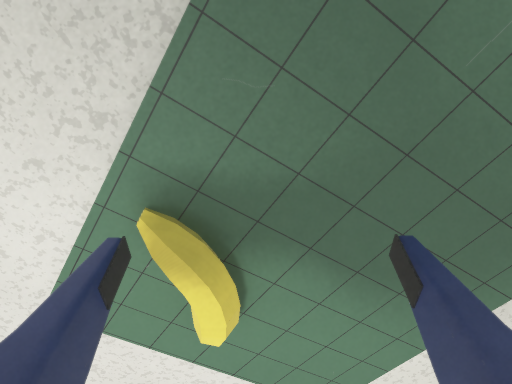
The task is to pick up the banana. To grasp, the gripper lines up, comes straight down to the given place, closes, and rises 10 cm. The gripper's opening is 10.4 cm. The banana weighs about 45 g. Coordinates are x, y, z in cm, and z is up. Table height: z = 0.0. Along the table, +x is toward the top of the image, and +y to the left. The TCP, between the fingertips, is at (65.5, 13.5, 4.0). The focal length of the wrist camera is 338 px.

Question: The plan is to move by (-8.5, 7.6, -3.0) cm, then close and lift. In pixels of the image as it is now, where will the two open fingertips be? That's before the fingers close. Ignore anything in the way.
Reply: (49, 312) and (218, 311)

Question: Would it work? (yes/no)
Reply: no

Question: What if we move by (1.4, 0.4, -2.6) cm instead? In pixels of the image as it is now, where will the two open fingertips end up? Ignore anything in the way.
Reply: (131, 180) and (369, 178)

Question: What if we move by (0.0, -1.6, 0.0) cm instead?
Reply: (168, 246) and (431, 244)

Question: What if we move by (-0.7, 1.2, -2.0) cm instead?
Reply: (118, 227) and (346, 226)

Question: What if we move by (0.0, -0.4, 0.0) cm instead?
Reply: (138, 246) and (401, 244)

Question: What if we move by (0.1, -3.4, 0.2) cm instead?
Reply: (213, 249) and (481, 247)

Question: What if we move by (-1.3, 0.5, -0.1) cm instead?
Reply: (123, 266) and (370, 265)

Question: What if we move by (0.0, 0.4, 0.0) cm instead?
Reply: (118, 246) and (380, 244)
